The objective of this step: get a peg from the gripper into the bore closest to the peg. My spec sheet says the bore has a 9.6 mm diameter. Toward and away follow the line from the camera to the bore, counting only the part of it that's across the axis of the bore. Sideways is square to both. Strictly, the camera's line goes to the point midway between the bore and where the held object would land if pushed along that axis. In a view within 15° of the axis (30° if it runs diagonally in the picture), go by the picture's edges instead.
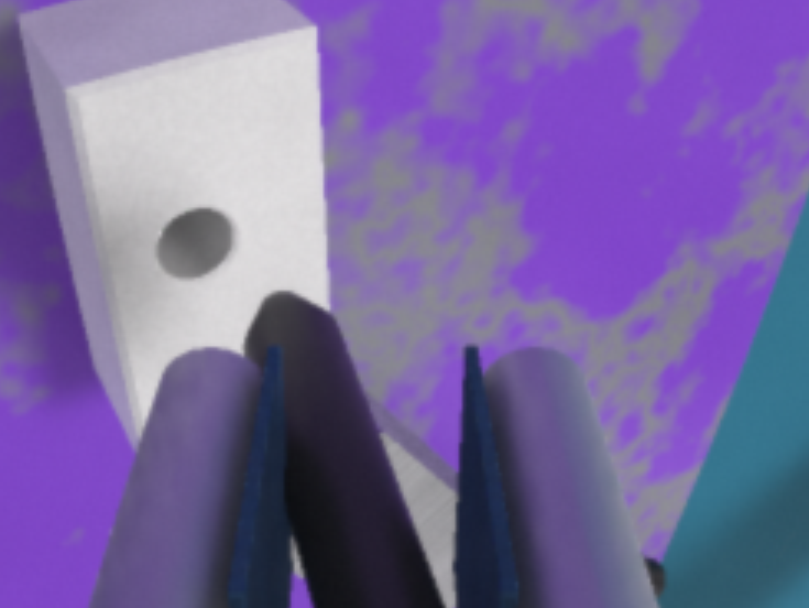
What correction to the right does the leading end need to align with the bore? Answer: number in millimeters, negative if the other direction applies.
-3.5

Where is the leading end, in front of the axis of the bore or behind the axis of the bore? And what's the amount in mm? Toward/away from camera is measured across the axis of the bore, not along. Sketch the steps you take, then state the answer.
Leading end at (281, 308), bore at (196, 246)
Gap along the axis ≈ 23.0 mm
Pushed straight in, it lands at (200, 199)
Its miss has a component of 37.0 px toward the viewer
Scale that way ≈ 6.98 px/mm
Offset = 37.0 / 6.98 = 5.3 mm
Answer: 5.3 mm in front

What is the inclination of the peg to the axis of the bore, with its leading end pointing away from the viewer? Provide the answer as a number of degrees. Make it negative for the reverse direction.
6

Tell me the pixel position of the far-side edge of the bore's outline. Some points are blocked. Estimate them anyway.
(215, 272)

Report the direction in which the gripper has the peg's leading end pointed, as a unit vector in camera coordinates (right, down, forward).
[-0.25, -0.70, 0.67]

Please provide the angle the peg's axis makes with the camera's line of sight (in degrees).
38
